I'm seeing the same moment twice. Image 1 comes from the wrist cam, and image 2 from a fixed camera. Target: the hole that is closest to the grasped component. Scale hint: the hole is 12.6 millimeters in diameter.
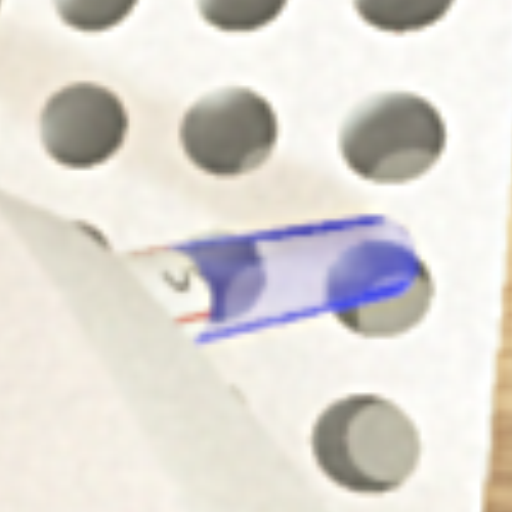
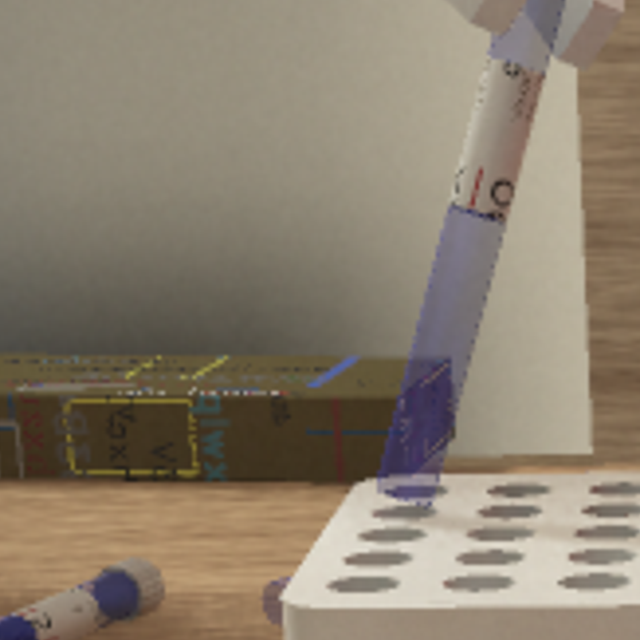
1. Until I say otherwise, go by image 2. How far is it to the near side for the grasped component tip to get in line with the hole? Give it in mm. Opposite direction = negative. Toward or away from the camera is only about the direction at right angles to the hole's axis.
-4

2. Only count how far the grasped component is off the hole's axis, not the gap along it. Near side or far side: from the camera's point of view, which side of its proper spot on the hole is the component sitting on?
Near side

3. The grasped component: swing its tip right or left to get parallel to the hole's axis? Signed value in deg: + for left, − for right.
-18

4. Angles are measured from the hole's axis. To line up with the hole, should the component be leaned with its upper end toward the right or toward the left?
Its upper end should be leaned toward the left.

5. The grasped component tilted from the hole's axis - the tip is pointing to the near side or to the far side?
near side

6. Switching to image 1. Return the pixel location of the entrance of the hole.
(378, 289)

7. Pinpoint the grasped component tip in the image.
(376, 256)

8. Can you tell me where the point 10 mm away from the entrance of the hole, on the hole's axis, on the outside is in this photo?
(371, 282)

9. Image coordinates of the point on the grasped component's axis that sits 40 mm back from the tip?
(221, 287)

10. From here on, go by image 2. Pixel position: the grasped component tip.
(402, 499)

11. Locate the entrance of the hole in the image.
(405, 512)

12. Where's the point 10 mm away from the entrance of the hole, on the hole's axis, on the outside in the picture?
(401, 458)

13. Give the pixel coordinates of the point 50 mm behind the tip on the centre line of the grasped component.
(473, 230)

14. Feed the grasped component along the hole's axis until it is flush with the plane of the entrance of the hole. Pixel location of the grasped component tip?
(403, 517)

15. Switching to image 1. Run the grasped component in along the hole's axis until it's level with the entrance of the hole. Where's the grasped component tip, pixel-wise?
(378, 259)

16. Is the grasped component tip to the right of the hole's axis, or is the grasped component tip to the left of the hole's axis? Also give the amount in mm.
0 mm
